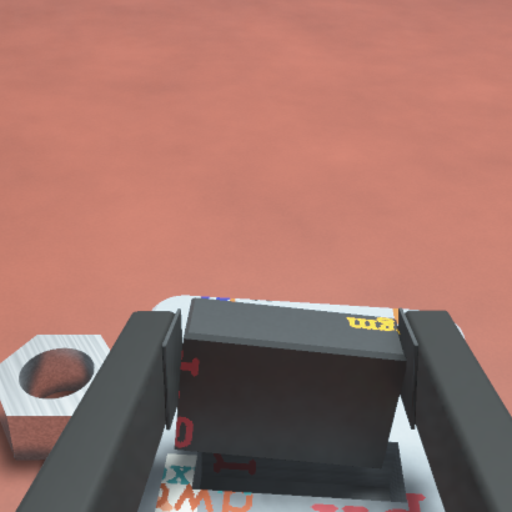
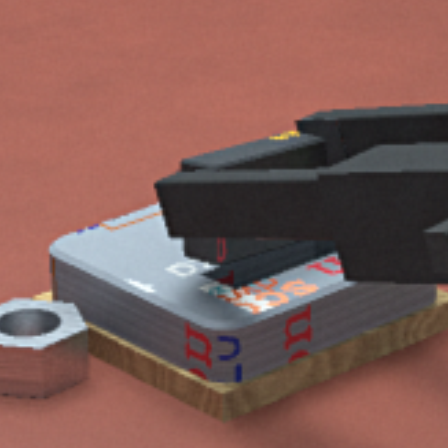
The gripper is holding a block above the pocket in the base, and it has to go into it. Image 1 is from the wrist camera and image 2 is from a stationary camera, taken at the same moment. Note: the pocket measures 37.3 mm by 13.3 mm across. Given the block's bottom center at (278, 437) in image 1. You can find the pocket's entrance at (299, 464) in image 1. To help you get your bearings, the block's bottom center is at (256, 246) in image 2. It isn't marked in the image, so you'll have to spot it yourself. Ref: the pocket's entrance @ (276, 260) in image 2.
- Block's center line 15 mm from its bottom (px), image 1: (288, 370)
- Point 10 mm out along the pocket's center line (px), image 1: (303, 425)
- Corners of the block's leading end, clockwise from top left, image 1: (186, 408), (369, 426), (376, 468), (178, 450)
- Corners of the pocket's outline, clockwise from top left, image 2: (199, 273), (314, 231), (351, 246), (235, 290)
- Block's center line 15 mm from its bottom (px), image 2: (254, 186)
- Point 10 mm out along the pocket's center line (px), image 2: (275, 221)
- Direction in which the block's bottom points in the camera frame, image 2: [0.05, 0.94, 0.35]
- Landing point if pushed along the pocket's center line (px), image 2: (257, 262)
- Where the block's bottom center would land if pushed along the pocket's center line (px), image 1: (277, 453)
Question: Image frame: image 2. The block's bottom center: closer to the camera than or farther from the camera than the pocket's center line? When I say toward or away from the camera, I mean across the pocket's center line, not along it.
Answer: Closer
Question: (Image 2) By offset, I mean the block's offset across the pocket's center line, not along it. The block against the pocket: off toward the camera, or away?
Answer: toward the camera
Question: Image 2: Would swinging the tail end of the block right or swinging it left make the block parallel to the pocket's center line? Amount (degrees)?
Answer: 0.9° right
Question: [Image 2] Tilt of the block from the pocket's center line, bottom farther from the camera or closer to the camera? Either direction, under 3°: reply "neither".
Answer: Closer
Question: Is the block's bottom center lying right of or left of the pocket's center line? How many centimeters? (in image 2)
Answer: 0.46 cm left
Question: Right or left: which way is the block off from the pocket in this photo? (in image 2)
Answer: It's off to the left.
